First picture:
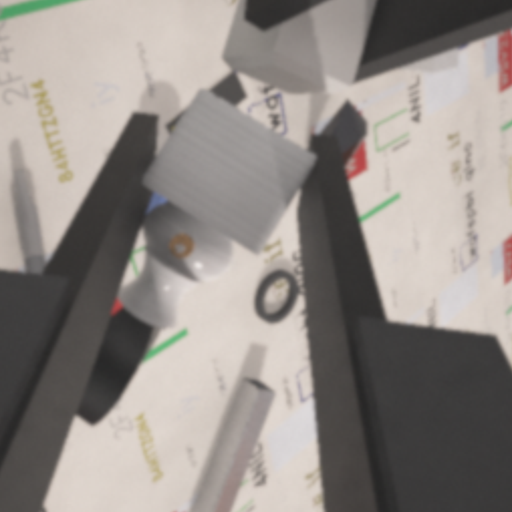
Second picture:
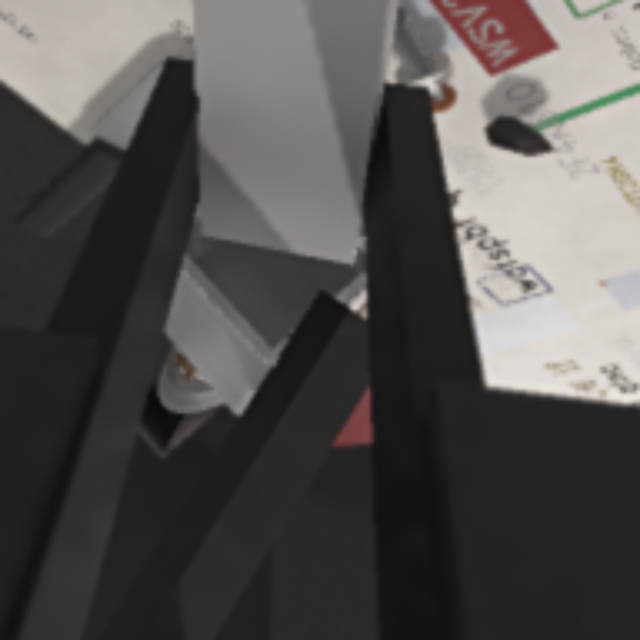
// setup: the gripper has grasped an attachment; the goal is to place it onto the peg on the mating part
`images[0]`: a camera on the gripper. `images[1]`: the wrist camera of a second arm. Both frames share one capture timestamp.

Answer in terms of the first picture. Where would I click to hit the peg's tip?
(281, 80)
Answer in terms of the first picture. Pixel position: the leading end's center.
(255, 131)
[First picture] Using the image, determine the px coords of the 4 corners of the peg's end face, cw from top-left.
(230, 69), (273, 65), (335, 93), (288, 94)
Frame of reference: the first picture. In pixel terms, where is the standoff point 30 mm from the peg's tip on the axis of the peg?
(241, 217)
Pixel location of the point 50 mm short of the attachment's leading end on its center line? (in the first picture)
(125, 342)
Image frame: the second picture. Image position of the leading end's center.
(274, 250)
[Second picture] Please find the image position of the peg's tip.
(292, 202)
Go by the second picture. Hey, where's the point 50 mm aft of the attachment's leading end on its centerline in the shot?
(213, 373)
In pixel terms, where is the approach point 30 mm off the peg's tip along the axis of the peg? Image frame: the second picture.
(284, 324)
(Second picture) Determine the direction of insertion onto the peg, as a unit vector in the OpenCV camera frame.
[0.02, -0.72, -0.69]
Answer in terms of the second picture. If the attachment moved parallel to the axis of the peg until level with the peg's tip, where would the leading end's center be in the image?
(276, 196)
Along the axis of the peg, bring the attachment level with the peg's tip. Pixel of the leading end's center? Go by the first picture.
(271, 77)
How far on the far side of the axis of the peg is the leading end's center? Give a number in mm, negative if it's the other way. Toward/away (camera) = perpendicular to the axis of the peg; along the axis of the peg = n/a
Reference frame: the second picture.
0.8
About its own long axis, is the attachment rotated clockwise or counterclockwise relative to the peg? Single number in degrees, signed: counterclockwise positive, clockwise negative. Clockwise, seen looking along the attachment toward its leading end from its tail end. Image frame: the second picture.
32
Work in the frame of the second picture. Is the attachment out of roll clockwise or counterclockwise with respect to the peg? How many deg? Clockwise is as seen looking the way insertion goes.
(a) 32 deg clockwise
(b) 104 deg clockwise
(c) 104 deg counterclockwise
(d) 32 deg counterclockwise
d
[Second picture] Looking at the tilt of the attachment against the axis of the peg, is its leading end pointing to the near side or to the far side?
near side
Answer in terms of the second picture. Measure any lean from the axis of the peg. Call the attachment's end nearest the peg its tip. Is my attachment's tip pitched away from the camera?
No.
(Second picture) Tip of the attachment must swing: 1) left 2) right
1
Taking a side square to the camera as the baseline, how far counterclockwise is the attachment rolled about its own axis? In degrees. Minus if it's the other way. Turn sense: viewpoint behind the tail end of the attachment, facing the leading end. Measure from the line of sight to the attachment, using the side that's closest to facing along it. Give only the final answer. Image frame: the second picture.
23
